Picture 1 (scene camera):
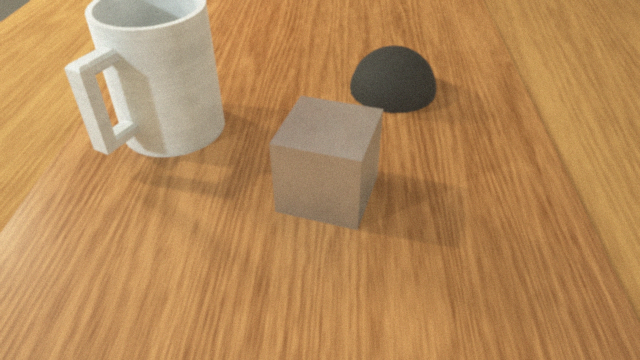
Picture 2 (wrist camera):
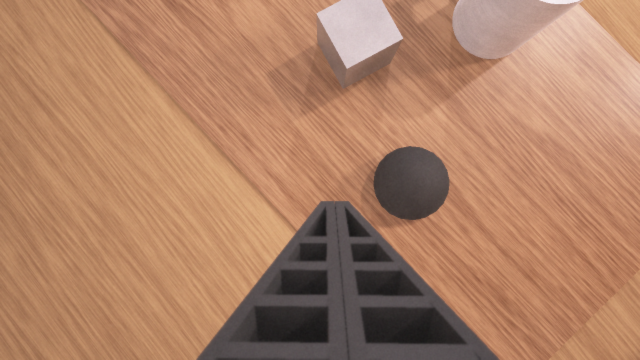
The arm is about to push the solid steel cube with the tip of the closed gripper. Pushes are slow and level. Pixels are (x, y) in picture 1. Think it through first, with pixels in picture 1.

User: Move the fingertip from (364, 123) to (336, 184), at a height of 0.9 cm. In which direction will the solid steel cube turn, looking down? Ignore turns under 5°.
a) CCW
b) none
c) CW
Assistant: Center of mass: (328, 161)
Looking along the push, its line passes 0.5 cm left of the center of mass.
Pushing on the left turns it clockwise.
Answer: c
